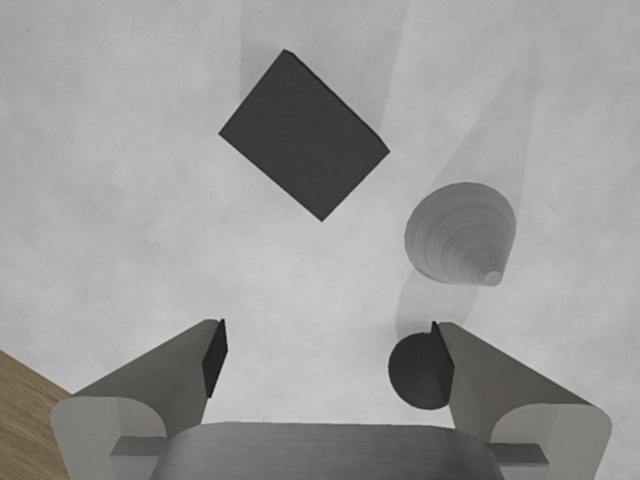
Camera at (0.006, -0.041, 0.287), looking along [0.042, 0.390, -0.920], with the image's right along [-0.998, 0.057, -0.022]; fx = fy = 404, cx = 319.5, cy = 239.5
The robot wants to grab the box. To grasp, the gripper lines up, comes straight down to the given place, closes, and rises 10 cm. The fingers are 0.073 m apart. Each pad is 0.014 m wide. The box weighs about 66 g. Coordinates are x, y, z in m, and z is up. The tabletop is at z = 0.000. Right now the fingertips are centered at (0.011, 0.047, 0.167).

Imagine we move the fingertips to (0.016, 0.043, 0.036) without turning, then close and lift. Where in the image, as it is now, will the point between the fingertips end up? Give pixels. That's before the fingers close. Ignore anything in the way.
(319, 207)

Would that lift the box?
No
